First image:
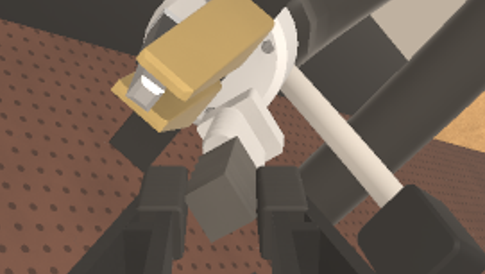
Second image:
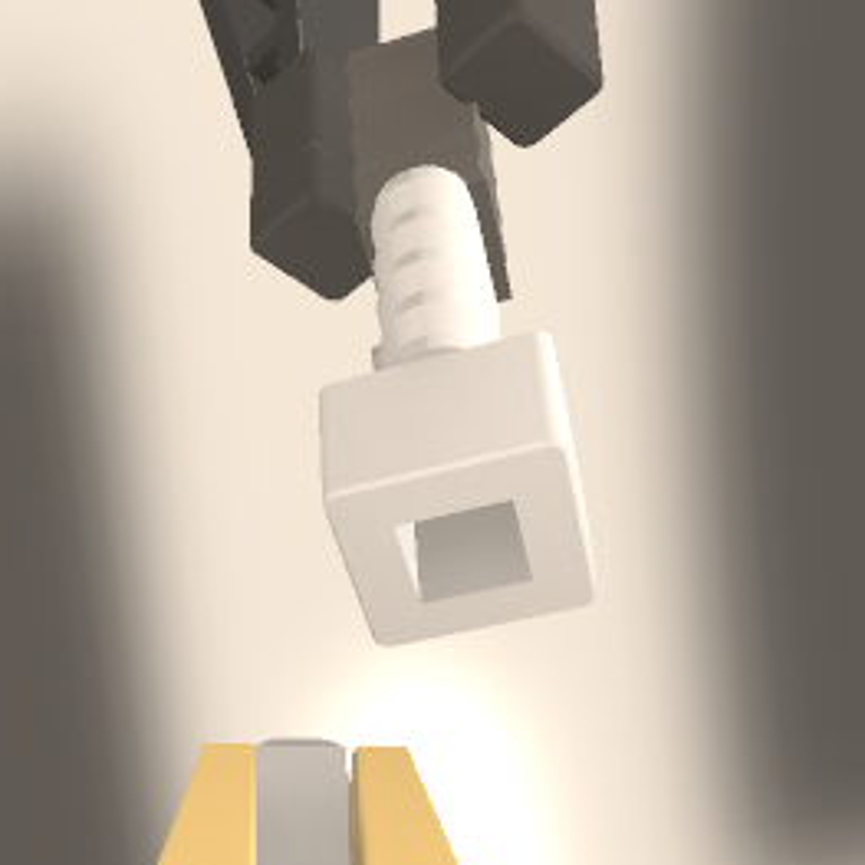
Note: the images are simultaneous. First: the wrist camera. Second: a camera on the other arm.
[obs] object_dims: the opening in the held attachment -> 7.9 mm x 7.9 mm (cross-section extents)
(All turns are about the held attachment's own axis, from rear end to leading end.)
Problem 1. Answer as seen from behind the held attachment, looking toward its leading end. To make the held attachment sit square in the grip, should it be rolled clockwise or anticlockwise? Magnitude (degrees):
Clockwise, 32°
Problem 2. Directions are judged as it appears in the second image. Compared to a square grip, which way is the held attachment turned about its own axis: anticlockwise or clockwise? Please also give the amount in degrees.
Clockwise, 32°
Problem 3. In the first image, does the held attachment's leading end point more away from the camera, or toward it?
Away
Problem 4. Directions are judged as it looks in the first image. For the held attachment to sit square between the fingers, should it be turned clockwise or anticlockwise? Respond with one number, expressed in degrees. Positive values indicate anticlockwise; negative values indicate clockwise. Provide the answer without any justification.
-32
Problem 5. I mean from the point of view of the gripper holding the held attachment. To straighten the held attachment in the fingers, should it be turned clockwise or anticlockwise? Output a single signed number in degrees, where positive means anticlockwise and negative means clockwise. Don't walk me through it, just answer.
-32
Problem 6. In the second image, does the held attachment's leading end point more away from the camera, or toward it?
Toward
